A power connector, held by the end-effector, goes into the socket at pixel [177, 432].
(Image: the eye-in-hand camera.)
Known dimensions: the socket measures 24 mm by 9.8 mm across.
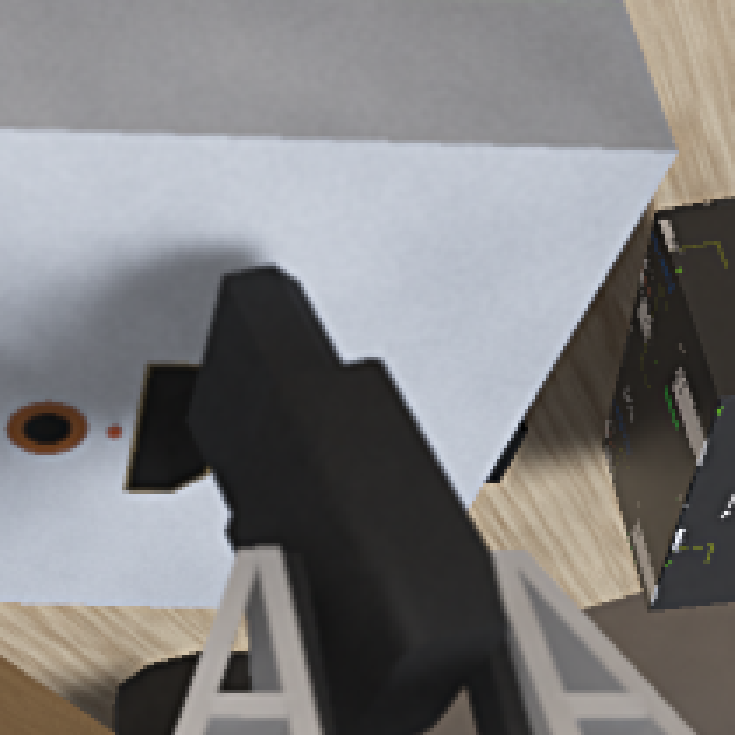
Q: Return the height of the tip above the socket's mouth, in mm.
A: 3 mm
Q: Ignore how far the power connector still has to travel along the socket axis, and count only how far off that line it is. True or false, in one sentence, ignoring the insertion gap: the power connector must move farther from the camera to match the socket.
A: True, it must move farther from the camera.
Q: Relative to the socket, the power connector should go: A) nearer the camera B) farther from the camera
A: B
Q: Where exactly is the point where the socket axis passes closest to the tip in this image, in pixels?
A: [178, 453]
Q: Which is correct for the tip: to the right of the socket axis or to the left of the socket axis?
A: right
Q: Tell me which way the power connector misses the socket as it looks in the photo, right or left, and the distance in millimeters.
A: Right, 8 millimeters
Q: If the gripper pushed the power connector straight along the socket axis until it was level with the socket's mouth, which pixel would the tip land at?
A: [240, 320]
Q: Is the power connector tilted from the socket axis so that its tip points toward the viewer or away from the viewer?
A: toward
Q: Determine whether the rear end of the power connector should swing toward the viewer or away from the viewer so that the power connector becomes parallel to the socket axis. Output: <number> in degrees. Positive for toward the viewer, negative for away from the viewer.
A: 5
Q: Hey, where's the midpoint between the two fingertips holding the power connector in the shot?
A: [373, 569]
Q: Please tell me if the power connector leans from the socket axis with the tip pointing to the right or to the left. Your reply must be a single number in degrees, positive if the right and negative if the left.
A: -17
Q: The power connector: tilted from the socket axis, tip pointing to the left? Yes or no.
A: yes
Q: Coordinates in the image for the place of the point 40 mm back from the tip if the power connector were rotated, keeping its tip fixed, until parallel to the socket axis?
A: [276, 662]
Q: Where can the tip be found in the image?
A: [242, 342]
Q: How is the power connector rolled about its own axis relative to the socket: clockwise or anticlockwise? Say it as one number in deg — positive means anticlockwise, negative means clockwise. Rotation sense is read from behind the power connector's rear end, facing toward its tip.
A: 1
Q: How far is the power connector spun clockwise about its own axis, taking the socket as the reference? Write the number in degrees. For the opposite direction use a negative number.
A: -1
